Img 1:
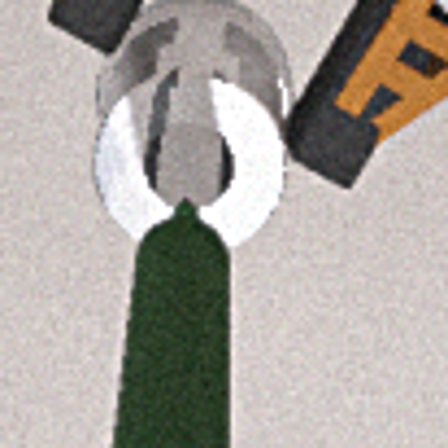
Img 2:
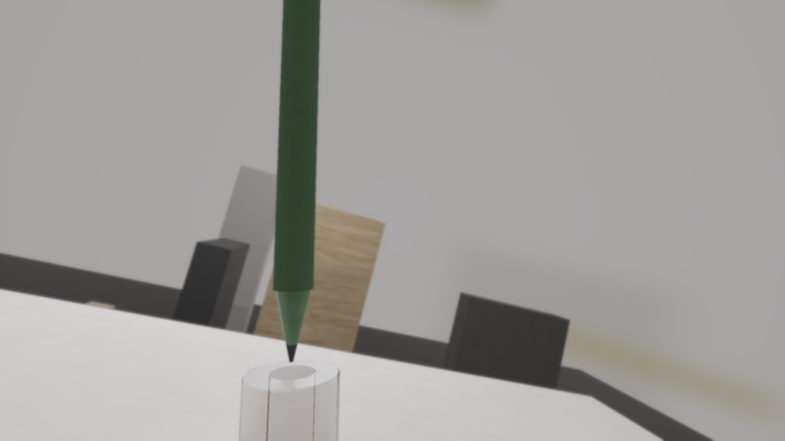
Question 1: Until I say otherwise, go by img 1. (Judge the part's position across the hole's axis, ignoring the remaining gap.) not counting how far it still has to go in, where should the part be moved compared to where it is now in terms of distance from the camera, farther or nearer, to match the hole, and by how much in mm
nearer, 3.7 mm
